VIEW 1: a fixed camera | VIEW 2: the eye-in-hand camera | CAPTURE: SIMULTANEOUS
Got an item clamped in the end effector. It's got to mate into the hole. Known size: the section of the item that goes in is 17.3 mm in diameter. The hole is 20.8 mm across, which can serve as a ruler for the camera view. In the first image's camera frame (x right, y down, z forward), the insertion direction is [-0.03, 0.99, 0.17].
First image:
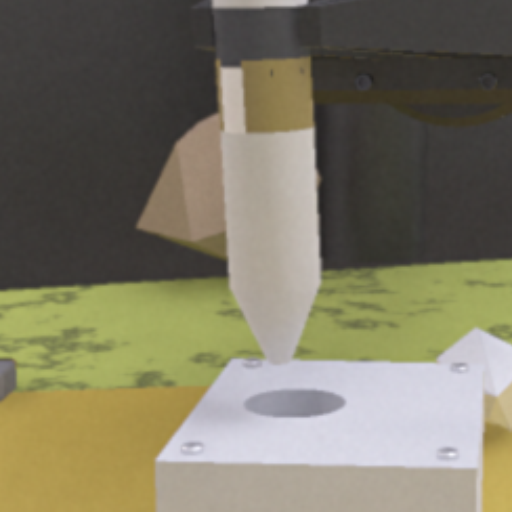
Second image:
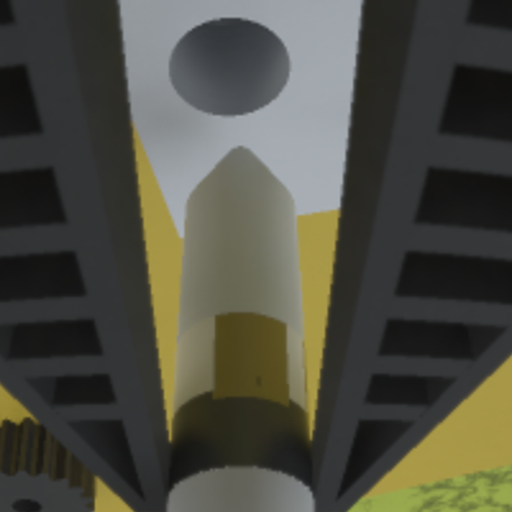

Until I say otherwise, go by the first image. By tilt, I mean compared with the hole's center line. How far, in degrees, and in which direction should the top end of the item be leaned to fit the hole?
3° to the right
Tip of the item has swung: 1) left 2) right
2
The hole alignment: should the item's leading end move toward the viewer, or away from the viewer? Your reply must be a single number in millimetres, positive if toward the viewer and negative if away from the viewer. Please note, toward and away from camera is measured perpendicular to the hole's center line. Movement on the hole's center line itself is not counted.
-11
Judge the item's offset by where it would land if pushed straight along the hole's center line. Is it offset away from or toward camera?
Toward
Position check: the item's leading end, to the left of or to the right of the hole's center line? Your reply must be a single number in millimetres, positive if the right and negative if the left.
-3
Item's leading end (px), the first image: (279, 361)
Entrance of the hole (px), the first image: (295, 402)
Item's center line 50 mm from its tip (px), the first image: (265, 106)
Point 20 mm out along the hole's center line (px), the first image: (295, 307)
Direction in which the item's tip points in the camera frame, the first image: [0.02, 0.98, 0.18]
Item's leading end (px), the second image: (240, 156)
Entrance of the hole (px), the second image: (229, 68)
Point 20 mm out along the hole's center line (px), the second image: (234, 126)
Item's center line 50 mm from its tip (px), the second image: (240, 379)
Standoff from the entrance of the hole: 12 mm
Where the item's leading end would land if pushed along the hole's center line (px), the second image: (237, 121)
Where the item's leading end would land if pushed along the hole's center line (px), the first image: (279, 419)
